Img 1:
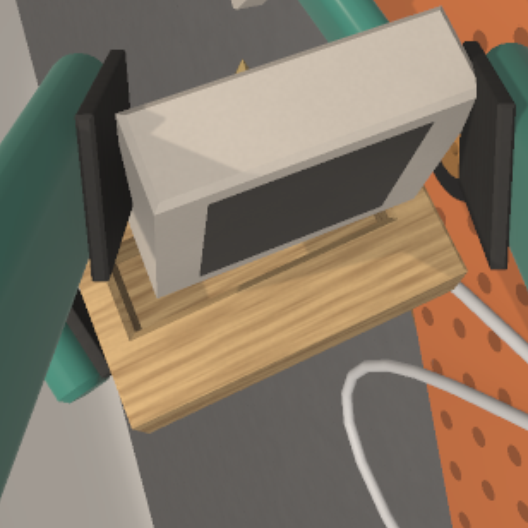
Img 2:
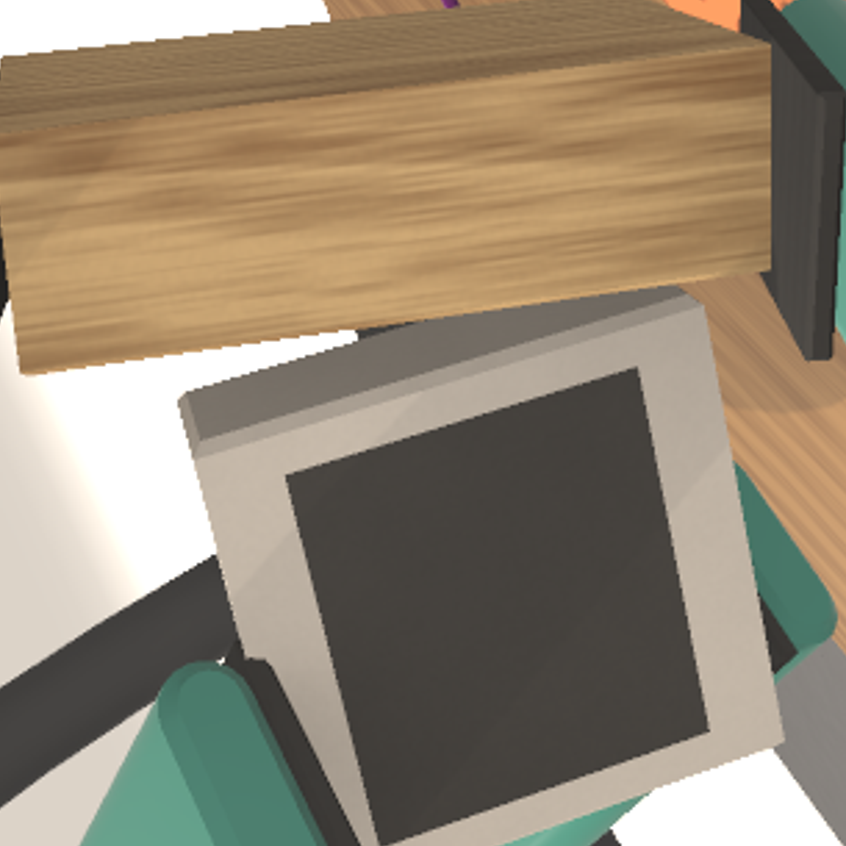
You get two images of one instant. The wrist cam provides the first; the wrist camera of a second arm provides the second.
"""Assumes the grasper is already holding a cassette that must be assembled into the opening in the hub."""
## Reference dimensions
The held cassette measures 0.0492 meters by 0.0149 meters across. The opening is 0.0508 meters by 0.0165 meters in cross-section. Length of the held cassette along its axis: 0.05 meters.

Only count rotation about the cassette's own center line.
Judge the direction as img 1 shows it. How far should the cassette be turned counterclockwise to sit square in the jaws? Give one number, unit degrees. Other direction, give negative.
-22
